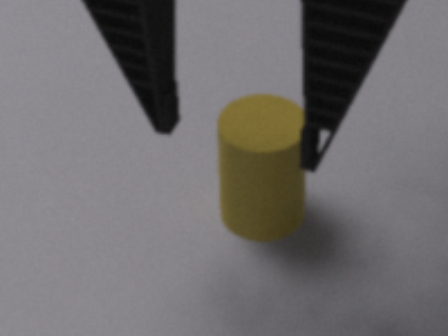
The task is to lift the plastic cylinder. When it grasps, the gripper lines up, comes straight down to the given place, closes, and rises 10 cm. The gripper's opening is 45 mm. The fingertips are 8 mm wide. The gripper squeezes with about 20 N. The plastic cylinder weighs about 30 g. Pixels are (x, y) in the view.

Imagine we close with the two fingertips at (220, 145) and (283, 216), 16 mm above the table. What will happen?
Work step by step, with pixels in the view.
Way in: clear.
The fingers overlap it by 27 mm from their tips.
Width at the pads: 31 mm
Once gripped, the pads press on it head-on.
Weight: about 30 g
Center of mass: (262, 168), 3 mm horizontally from the middle of where it's gripped
The pads can hold that.
Answer: It's held firmly, and lifts cleanly.
